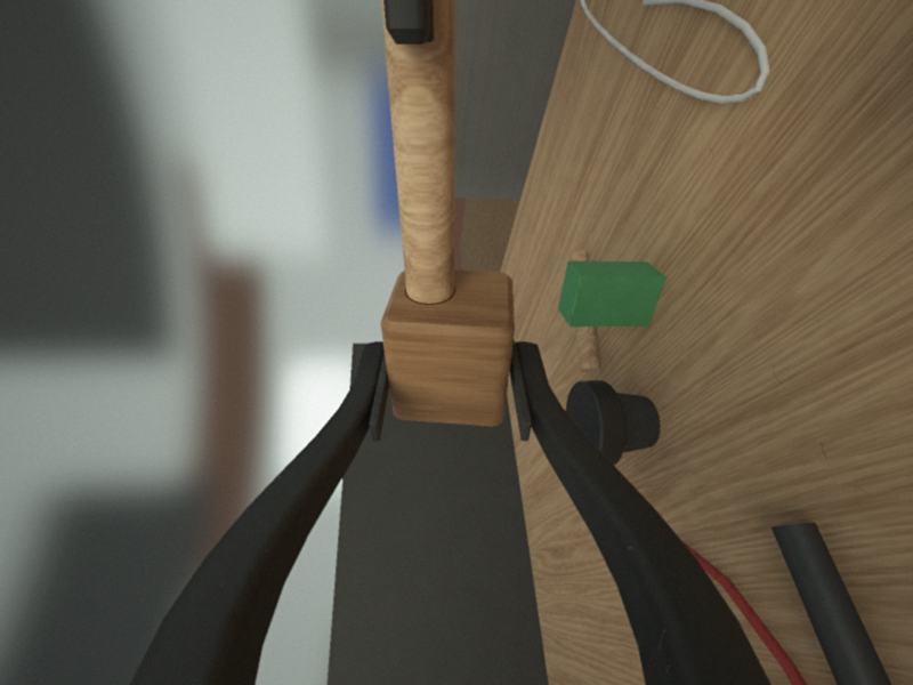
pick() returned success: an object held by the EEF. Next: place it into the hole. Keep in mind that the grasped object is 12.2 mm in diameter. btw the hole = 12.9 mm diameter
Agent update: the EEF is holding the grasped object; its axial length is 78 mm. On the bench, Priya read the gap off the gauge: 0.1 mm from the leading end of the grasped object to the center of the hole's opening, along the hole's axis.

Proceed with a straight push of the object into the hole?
Yes. It's lined up and straight, so guide it straight in.
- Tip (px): (430, 289)
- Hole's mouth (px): (430, 290)
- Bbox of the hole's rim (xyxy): [405, 277, 455, 304]
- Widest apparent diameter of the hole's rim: 51 px
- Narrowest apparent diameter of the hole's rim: 27 px
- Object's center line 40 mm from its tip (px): (422, 112)
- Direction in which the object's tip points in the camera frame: [0.00, 0.77, 0.64]
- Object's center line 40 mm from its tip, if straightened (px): (422, 112)
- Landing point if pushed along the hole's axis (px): (430, 290)
